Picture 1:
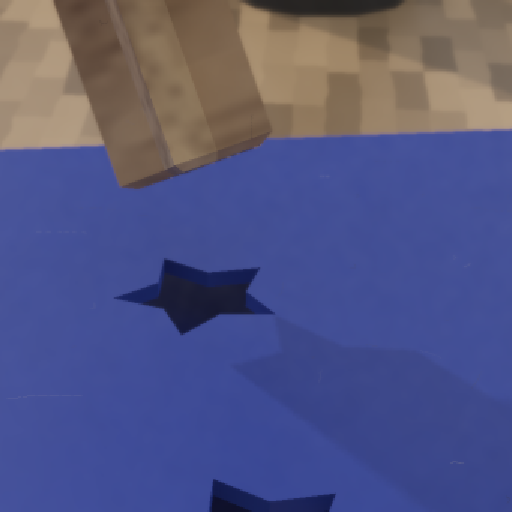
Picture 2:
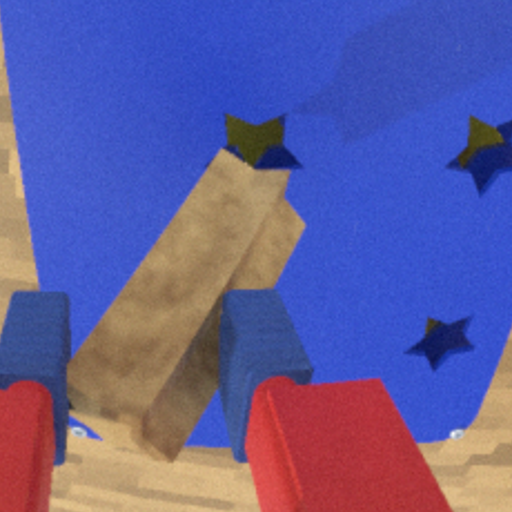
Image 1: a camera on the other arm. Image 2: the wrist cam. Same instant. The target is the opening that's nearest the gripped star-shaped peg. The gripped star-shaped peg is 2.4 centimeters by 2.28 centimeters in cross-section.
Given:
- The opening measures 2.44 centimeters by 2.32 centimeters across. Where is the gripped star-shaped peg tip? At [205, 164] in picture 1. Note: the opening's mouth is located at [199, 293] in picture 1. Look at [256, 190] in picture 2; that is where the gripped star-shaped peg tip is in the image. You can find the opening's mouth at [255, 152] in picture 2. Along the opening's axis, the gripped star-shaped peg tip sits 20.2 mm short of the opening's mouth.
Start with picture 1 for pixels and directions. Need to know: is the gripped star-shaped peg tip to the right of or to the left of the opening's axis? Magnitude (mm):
Right, 0.8 mm

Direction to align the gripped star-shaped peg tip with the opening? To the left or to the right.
Left

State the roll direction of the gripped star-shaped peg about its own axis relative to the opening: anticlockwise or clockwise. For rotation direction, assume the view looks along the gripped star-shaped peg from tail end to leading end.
Clockwise

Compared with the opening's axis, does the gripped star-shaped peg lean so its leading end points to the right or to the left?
Right

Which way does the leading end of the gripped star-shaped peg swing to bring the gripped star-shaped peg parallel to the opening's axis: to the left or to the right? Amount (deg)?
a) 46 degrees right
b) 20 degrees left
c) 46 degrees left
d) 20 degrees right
b

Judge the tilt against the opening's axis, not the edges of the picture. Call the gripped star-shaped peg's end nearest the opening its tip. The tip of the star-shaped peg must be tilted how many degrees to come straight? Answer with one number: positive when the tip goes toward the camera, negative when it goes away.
-24°
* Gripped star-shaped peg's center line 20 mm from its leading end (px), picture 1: [158, 28]
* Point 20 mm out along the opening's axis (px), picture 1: [200, 168]
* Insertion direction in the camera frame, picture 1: [-0.01, 0.85, 0.53]
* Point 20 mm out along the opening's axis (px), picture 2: [259, 193]
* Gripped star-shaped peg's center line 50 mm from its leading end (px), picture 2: [131, 388]
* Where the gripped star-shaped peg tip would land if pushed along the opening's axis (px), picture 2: [252, 149]
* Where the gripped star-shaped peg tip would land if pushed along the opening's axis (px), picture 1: [204, 291]

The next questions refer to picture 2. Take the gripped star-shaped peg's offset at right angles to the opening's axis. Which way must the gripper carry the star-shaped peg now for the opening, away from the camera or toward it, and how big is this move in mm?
Away from the camera, 1.0 mm.

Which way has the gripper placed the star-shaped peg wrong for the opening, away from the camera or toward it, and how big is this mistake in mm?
Toward the camera, 1.0 mm.

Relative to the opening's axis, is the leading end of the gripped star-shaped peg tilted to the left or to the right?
Right

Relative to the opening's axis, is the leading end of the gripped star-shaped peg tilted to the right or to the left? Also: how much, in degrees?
Right, 27 degrees
